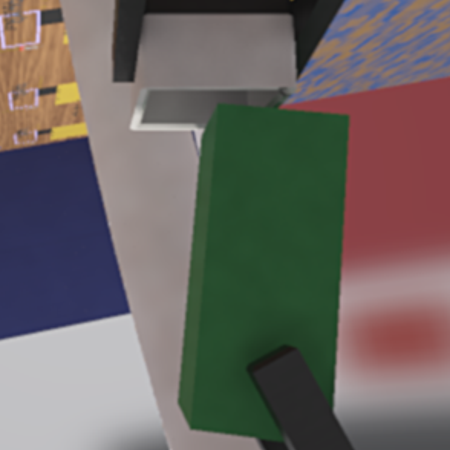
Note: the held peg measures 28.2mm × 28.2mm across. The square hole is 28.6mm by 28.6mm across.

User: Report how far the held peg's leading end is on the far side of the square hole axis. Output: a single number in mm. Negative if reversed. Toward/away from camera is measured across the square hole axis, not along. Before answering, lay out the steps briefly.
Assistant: Tip at (267, 126), square hole at (204, 111)
Gap along the axis ≈ 3.2 mm
Pushed straight in, it lands at (267, 113)
Its miss has a component of 6.7 px away from the camera
Scale that way ≈ 1.22 px/mm
Offset = 6.7 / 1.22 = 5.5 mm
Final answer: +5.5
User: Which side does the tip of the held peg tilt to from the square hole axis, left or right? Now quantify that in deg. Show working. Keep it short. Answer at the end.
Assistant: Tip at (267, 126)
50 mm back along its center line: (252, 337)
If it were straight, that would be at (277, 338)
The difference has a component of 25.6 px left
At about 4.56 px/mm, that's 25.6 / 4.56 = 5.6 mm
Its back end leans asin(5.6 / 50) = 6° that way, so its tip points right
Final answer: Right, 6 degrees
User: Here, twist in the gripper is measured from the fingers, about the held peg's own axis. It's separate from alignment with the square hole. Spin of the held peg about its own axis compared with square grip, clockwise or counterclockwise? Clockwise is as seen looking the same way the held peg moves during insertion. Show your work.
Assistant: Across its tip, its midline runs from (208, 120) to (327, 131)
Square in the fingers, that would run from (209, 119) to (325, 132)
So it's rolled about 5° counterclockwise
Final answer: Counterclockwise
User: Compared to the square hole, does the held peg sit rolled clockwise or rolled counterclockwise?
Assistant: Counterclockwise
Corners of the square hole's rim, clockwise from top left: (151, 90), (284, 90), (248, 127), (139, 127)
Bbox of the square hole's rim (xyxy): [139, 90, 284, 127]
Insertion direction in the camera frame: [0.00, -0.99, 0.15]
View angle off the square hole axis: 73 degrees
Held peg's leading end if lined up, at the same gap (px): (205, 124)
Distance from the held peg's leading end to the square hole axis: 15.4 mm
